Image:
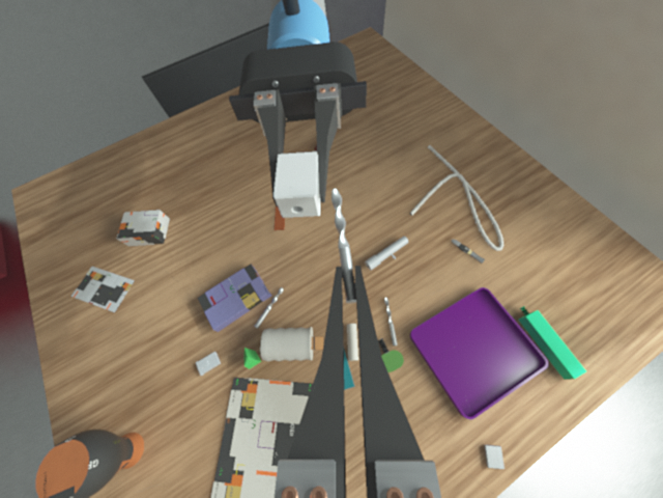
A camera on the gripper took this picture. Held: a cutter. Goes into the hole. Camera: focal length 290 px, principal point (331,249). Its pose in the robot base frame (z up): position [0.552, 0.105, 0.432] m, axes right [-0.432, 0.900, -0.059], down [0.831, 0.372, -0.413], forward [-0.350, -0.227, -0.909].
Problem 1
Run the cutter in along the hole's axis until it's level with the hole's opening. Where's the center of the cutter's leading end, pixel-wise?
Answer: (335,185)
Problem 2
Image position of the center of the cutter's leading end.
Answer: (335,191)
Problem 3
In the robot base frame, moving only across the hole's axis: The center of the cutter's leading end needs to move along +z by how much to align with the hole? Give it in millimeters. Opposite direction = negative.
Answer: -24.2
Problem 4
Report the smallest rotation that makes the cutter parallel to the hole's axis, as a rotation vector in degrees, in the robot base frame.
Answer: [3, -5, -6]
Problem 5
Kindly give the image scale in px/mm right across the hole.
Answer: 1.4
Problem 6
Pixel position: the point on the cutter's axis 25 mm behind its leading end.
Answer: (341,228)
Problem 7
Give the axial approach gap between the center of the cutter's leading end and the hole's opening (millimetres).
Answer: 4.8
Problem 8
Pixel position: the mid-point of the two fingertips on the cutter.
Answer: (348,270)
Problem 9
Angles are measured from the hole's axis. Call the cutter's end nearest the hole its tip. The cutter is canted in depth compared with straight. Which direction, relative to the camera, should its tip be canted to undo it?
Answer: Away from the camera
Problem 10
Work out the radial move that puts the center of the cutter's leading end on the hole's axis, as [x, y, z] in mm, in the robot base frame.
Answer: [13.3, -24.3, -24.2]
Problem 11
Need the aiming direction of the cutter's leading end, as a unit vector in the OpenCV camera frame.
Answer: [-0.12, -0.92, 0.37]
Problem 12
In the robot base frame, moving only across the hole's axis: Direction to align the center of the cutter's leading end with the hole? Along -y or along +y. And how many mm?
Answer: 24.3 mm -y
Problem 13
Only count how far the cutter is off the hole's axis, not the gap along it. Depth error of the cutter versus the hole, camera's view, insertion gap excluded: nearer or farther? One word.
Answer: nearer
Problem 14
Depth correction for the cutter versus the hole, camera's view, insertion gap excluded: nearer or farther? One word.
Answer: farther
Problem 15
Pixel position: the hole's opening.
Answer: (297,209)
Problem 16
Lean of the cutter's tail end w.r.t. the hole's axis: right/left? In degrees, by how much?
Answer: 7° right
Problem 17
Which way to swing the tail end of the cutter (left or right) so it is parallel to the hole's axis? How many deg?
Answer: 7° left
